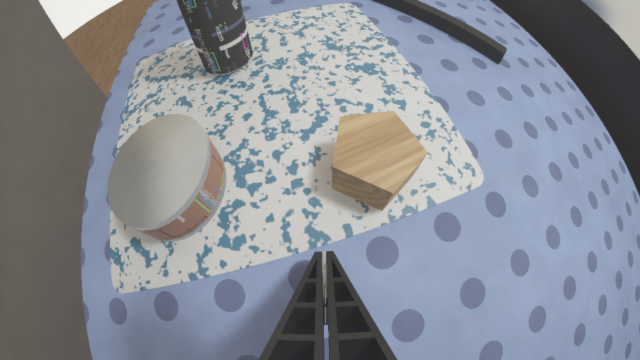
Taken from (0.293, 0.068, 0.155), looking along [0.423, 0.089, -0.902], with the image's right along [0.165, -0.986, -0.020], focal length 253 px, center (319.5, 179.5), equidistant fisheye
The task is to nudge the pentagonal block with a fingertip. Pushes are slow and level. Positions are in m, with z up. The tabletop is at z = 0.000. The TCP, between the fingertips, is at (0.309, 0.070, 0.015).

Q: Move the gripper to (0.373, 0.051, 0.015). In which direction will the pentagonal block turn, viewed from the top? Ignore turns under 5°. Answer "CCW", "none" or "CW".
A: none
